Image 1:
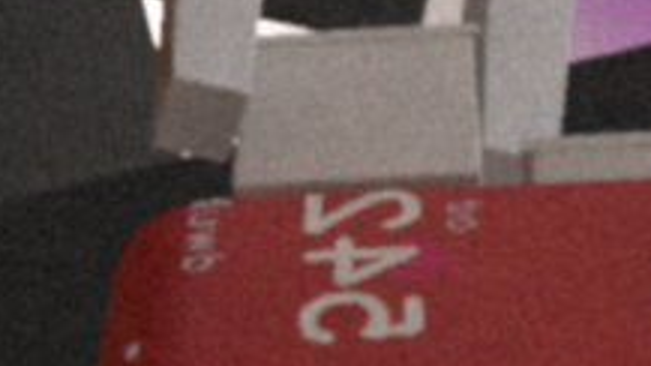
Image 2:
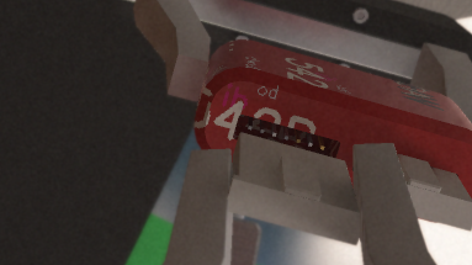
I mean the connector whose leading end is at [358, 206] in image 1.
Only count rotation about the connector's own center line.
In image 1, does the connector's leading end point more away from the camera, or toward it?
toward
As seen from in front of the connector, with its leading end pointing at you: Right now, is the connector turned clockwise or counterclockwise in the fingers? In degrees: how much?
counterclockwise, 19 degrees
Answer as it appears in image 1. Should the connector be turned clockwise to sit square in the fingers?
yes
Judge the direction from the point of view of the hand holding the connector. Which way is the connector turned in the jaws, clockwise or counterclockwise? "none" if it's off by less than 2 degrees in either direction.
clockwise
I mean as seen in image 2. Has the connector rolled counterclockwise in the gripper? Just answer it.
no
